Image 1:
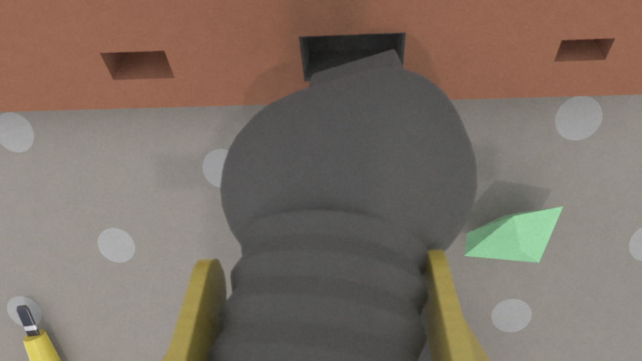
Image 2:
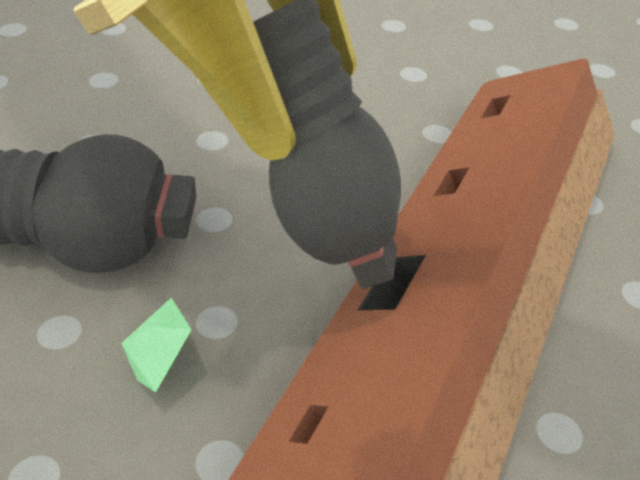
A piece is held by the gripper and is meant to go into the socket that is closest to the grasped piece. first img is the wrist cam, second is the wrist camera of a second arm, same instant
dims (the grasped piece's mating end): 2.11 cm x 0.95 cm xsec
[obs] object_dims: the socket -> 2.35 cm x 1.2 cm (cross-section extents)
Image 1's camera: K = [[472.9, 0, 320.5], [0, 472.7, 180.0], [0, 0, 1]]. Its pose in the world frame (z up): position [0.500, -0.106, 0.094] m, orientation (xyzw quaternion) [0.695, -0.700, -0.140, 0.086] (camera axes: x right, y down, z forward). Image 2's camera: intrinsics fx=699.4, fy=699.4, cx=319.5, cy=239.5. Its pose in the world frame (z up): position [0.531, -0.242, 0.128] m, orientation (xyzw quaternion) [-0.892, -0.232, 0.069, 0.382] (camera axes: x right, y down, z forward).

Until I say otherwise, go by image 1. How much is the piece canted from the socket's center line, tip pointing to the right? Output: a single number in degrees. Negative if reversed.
7

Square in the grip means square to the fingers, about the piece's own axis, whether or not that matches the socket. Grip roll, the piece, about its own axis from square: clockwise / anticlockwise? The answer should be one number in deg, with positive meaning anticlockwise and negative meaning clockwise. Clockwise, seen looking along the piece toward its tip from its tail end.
25

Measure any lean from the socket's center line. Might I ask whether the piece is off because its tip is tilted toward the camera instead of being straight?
Yes

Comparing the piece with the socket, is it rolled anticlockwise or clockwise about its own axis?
Anticlockwise

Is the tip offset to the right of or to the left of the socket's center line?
Right

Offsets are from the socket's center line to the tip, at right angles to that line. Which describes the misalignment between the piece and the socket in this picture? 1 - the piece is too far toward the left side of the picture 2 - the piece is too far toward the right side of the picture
2
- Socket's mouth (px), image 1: [352, 58]
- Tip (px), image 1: [360, 75]
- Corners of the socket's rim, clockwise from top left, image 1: [301, 38], [402, 34], [399, 76], [306, 79]
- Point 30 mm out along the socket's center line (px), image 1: [352, 148]
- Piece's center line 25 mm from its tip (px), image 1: [346, 160]
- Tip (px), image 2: [380, 268]
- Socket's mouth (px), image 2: [392, 282]
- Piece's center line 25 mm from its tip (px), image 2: [344, 193]
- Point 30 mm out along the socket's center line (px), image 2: [351, 199]
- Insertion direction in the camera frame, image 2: [0.43, 0.79, 0.44]
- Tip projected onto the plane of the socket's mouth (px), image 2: [389, 286]
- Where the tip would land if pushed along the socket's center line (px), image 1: [360, 58]
